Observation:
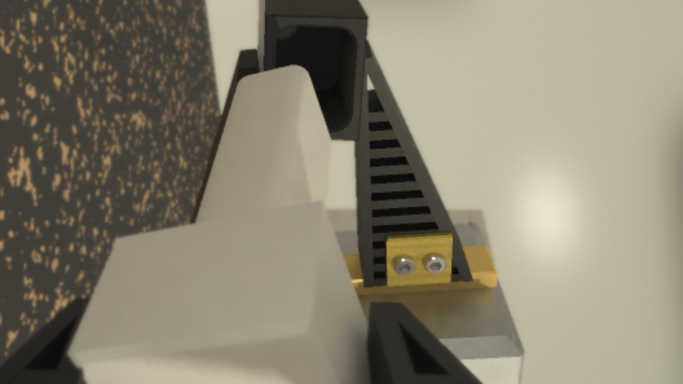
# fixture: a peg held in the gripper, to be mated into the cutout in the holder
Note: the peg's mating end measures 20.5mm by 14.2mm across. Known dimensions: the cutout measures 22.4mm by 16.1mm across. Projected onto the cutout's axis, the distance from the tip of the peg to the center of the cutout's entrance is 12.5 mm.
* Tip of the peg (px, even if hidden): [285, 114]
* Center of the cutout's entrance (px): [313, 80]
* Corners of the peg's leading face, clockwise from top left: [238, 79], [302, 64], [330, 147], [269, 159]
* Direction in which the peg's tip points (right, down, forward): [0.13, -0.50, 0.85]
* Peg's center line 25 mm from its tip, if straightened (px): [289, 167]
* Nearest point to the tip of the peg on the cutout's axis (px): [317, 99]
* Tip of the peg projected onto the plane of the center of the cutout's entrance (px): [283, 93]
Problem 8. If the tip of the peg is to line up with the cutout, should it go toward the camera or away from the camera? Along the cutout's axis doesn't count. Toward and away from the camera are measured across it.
Toward
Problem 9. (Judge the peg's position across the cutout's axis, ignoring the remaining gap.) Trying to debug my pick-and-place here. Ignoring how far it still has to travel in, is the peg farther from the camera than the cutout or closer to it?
Farther
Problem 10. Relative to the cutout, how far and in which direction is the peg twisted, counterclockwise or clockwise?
It's twisted 19.5° counterclockwise.
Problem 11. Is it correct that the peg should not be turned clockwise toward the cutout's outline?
No
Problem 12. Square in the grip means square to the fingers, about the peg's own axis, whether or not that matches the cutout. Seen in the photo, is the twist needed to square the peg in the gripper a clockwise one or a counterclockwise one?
It's a clockwise twist.
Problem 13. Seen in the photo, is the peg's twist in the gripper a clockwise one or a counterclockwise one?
It's a counterclockwise twist.
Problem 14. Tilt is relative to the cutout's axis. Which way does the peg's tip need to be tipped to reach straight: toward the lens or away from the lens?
Away from the lens, by 10.3°.
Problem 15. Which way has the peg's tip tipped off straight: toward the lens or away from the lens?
Toward the lens, by 10.3°.
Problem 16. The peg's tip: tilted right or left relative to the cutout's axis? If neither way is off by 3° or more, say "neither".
Right
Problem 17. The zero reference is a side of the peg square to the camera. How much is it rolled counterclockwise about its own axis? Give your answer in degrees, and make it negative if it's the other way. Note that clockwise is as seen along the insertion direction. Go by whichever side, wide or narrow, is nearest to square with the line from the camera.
26.5
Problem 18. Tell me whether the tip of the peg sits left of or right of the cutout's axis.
Left
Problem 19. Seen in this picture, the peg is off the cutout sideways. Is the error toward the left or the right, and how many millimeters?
Toward the left, 6.5 mm
